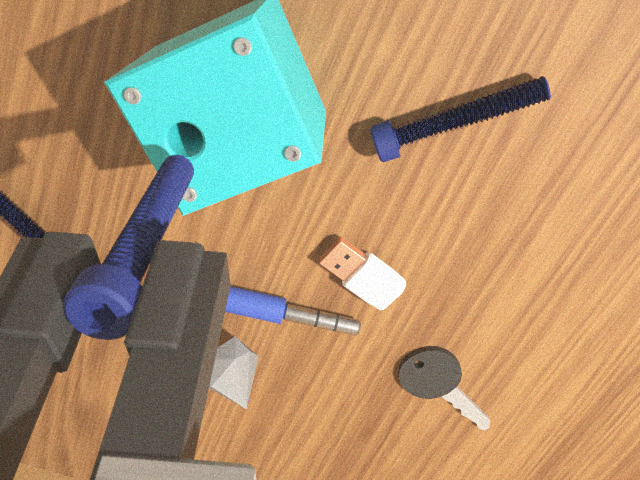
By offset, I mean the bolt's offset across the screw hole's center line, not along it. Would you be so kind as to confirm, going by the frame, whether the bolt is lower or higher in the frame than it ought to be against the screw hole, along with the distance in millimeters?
Lower, 4.0 mm
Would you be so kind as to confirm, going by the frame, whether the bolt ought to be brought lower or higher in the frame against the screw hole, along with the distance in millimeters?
Higher, 4.0 mm
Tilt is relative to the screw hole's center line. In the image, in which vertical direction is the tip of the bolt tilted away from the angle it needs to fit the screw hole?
Up
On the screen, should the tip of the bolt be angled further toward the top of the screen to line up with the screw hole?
No
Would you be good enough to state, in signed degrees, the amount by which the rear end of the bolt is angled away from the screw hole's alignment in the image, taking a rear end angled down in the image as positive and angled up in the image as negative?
+6°
